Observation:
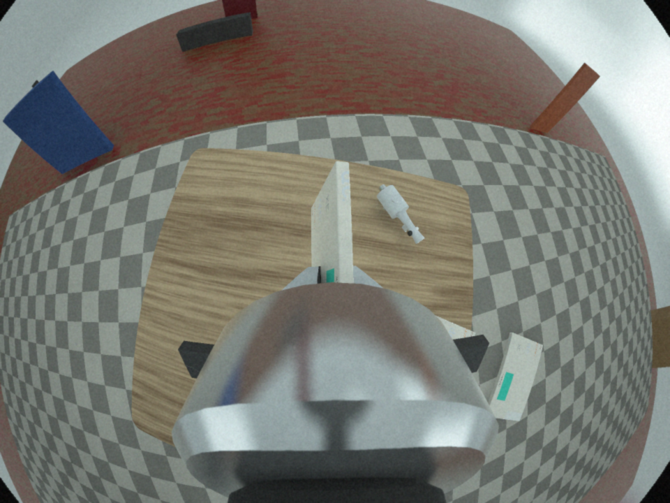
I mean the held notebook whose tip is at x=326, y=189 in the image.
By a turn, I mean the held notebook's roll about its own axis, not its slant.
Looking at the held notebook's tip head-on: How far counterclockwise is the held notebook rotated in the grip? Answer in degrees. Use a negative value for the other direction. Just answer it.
14
